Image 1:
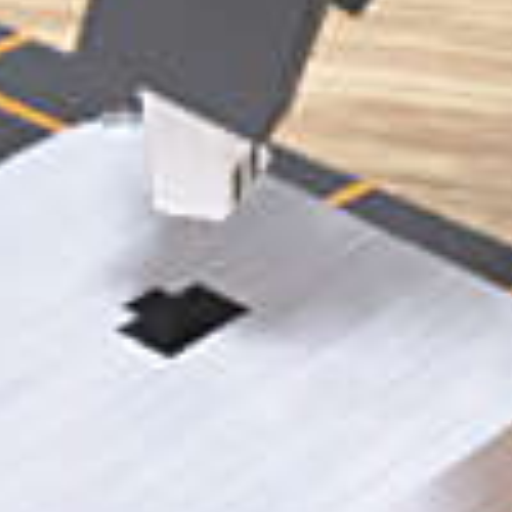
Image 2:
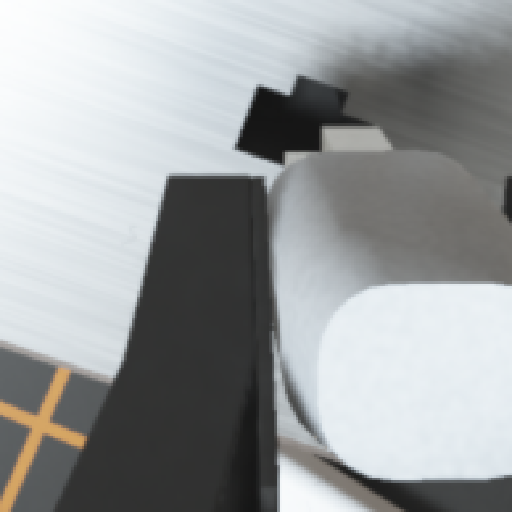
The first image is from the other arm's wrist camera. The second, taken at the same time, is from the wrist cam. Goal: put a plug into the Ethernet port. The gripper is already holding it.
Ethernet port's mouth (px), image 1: x=183, y=320
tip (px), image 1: x=211, y=189
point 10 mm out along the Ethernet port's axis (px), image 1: x=189, y=226
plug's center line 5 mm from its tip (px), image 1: x=210, y=139
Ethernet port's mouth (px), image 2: x=303, y=136
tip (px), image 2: x=349, y=188
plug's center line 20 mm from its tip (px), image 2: x=382, y=257
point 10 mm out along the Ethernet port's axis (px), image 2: x=309, y=171
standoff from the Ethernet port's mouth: 12.2 mm
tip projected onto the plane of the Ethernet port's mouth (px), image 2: x=339, y=144
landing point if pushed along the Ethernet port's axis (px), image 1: x=204, y=303
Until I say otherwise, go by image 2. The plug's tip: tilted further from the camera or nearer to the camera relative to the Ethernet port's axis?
further
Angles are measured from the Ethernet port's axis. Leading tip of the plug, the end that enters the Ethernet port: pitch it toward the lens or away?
Toward the lens
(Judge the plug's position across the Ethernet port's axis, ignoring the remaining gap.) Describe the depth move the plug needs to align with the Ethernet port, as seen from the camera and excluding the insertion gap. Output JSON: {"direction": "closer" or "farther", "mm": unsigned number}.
{"direction": "closer", "mm": 1.5}
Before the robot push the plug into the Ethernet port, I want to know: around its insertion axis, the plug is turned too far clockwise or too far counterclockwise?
Too far counterclockwise
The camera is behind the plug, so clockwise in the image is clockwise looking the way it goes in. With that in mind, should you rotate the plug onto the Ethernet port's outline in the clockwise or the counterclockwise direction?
Rotate it in the clockwise direction.
